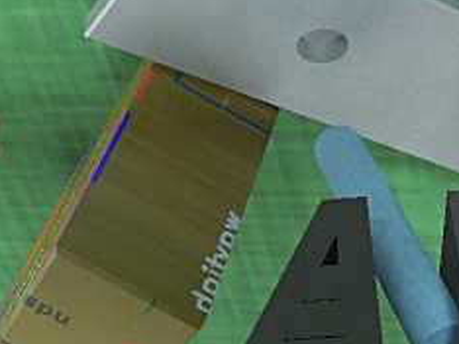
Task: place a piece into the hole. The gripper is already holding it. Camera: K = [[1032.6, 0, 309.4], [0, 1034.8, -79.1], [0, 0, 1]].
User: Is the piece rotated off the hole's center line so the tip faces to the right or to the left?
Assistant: Left
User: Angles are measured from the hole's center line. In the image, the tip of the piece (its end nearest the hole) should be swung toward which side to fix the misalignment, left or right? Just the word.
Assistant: right
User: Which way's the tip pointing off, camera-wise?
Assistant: Away from the camera.
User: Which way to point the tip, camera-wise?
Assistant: Toward the camera.
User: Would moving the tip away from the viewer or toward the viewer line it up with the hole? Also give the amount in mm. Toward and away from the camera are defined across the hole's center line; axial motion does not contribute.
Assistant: Toward, 8 mm
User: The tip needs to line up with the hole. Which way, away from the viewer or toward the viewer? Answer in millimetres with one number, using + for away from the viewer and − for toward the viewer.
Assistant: -8
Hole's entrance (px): (322, 46)
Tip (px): (330, 132)
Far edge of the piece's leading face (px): (331, 140)
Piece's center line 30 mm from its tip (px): (442, 341)
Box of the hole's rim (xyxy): [296, 29, 348, 63]
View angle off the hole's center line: 50°
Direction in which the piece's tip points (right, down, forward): [-0.37, -0.56, 0.74]
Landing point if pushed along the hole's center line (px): (327, 88)
